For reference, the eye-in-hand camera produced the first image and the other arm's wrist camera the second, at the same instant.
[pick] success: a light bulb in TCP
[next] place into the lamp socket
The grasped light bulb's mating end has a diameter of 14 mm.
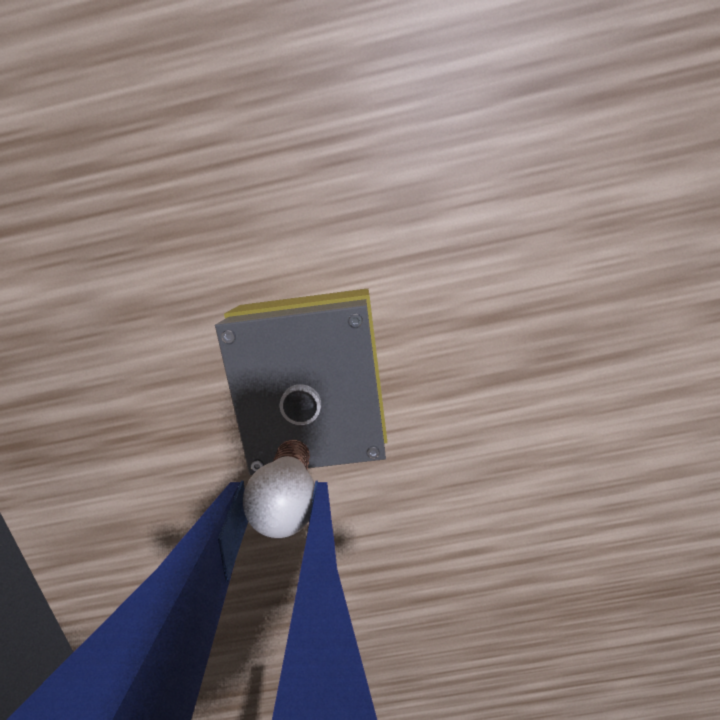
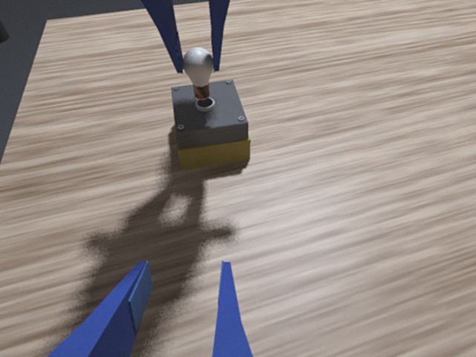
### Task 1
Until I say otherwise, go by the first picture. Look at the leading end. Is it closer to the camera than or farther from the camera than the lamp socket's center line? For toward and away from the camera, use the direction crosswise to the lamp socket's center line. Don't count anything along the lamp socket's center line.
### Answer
Farther
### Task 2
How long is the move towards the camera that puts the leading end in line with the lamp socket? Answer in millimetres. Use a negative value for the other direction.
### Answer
13.3
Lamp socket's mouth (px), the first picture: [299, 406]
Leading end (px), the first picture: [293, 453]
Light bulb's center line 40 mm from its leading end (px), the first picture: [274, 518]
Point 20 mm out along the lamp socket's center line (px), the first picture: [292, 426]
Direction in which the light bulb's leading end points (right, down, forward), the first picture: [-0.01, -0.29, 0.96]
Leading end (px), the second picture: [202, 95]
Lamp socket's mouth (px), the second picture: [205, 102]
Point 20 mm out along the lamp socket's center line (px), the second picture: [202, 84]
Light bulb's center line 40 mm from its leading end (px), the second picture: [196, 52]
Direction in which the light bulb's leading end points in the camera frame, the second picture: [0.00, 0.64, 0.77]
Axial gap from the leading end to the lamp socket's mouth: 17.3 mm
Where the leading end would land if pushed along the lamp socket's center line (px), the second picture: [204, 111]
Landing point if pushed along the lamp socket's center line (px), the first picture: [299, 434]
